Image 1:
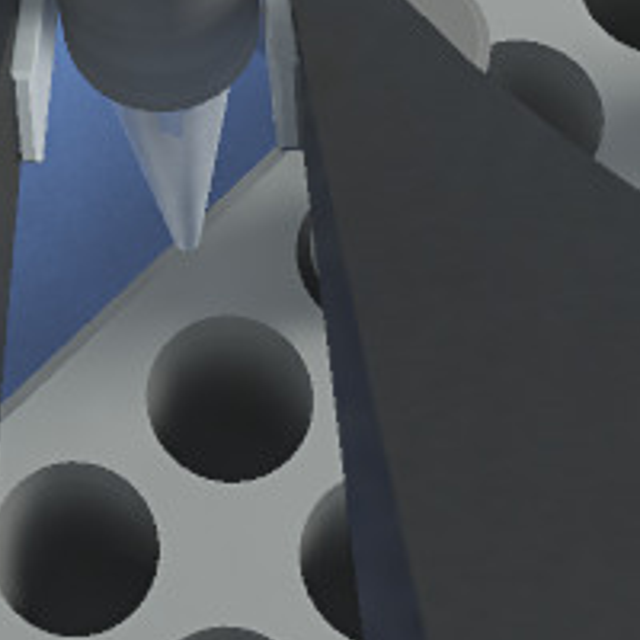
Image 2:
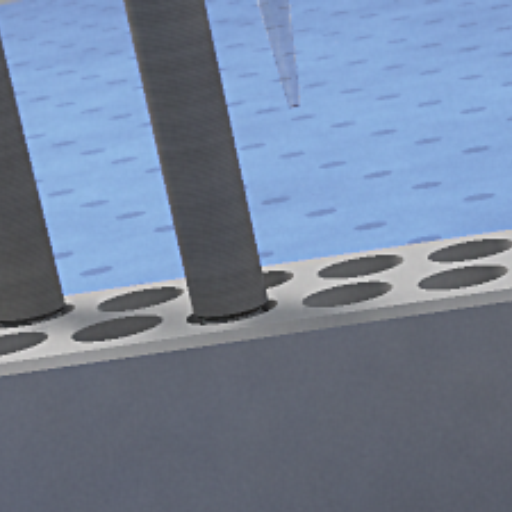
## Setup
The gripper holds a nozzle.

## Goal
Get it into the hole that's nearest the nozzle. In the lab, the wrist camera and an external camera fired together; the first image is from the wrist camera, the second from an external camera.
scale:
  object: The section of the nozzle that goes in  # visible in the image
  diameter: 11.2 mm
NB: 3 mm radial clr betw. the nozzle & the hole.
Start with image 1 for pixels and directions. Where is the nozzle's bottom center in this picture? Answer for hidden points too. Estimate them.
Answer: (186, 239)

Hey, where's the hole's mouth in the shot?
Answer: (229, 397)

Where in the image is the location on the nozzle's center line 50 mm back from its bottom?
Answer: (162, 33)

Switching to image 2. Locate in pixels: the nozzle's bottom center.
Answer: (294, 106)

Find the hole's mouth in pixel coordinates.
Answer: (347, 294)

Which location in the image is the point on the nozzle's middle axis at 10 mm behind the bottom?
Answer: (283, 50)

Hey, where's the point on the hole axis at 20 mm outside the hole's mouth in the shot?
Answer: (326, 188)

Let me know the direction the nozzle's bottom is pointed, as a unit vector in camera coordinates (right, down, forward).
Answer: [0.15, 0.93, 0.34]

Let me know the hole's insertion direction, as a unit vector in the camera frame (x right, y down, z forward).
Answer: [0.15, 0.93, 0.34]

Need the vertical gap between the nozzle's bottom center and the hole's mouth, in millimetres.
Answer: 37 mm

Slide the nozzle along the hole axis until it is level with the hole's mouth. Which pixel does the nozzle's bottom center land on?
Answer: (334, 303)

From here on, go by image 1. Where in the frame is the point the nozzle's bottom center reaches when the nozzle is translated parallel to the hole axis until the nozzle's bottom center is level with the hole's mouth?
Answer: (199, 344)

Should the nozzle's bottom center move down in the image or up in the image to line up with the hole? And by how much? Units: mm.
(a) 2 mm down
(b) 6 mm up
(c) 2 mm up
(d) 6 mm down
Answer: d

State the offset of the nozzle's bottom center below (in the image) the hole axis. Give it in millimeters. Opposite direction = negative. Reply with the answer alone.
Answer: -6

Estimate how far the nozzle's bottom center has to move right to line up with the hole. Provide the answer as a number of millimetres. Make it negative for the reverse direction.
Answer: 3

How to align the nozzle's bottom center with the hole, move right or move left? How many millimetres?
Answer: right, 3 mm
